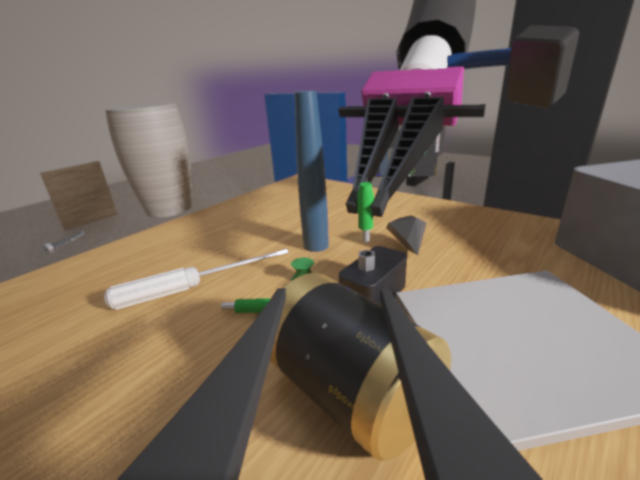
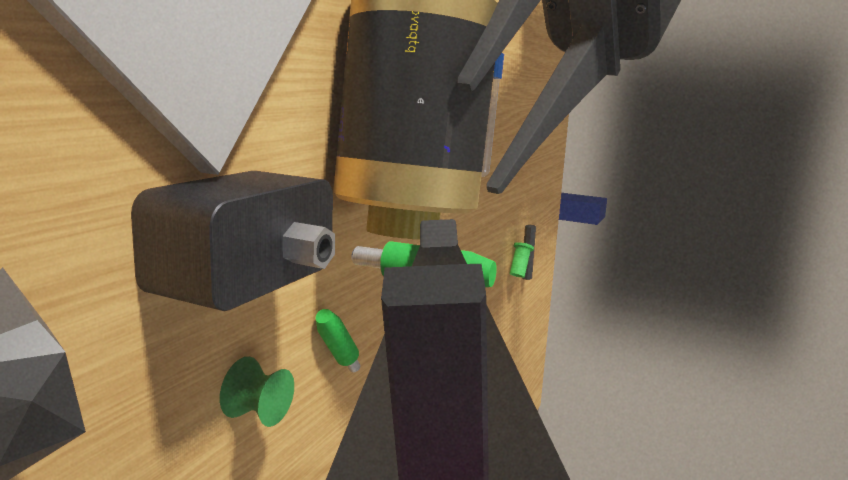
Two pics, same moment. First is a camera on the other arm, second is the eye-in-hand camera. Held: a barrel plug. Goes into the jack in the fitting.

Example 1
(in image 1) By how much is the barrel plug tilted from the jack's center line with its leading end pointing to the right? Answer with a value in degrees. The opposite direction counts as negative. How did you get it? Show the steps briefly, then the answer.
Leading end at (365, 240)
30 mm back along its center line: (365, 201)
If it were straight, that would be at (365, 200)
The difference has a component of 0.0 px to the right
At about 1.52 px/mm, that's 0.0 / 1.52 = 0.0 mm
Its back end leans asin(0.0 / 30) = 0° that way
Answer: 0
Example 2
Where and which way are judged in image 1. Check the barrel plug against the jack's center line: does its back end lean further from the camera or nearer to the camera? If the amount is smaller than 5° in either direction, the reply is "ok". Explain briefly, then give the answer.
Leading end at (365, 240)
30 mm back along its center line: (365, 201)
If it were straight, that would be at (365, 200)
The difference has a component of 0.8 px nearer to the camera
At about 0.52 px/mm, that's 0.8 / 0.52 = 1.5 mm
Its back end leans asin(1.5 / 30) = 3° that way, so its leading end points further from the camera
Answer: ok
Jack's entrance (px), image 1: (366, 253)
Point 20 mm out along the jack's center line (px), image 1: (366, 228)
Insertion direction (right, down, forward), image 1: [0.06, 0.90, 0.44]
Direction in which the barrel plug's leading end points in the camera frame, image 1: [0.06, 0.87, 0.48]
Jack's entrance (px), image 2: (324, 248)
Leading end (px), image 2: (354, 255)
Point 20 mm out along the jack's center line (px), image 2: (383, 258)
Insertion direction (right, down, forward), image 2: [-0.90, -0.15, 0.40]
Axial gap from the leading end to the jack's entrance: 10.2 mm
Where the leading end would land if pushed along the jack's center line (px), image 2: (325, 249)
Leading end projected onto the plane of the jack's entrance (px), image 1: (365, 253)
